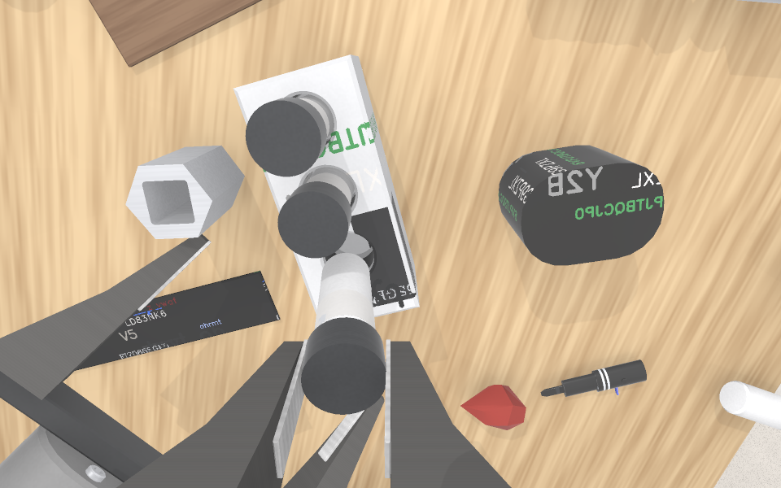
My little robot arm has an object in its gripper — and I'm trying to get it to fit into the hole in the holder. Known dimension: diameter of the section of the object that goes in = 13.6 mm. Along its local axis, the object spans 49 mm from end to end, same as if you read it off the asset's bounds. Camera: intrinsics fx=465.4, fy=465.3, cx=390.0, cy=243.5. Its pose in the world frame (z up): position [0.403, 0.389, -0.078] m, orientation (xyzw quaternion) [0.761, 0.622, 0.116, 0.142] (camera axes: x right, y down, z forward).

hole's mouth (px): (348, 257)
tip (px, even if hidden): (345, 273)
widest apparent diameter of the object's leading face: 43 px
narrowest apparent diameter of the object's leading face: 38 px
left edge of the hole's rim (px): (322, 252)
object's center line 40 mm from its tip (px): (344, 353)
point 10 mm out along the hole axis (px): (345, 271)
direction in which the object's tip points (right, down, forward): [-0.08, -0.36, 0.93]
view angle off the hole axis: 23°
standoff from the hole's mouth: 7 mm
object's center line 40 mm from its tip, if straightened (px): (328, 354)
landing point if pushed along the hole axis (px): (348, 263)
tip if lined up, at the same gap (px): (346, 267)
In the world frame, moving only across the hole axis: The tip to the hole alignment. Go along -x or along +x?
-x
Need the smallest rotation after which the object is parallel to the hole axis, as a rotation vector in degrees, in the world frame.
[5, -1, 0]
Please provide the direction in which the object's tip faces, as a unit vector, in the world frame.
[-0.01, -0.08, -1.00]
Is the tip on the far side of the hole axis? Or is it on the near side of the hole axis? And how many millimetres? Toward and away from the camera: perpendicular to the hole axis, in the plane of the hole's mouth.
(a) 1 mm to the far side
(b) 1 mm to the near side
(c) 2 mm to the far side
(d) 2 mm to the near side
c
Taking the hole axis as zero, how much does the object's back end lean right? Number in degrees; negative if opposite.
5
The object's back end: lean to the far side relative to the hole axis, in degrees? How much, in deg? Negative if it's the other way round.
-1
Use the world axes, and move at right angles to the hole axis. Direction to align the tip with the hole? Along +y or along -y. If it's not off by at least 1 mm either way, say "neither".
neither
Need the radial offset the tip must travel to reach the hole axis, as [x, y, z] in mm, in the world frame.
[-1.7, 0.5, 0.0]
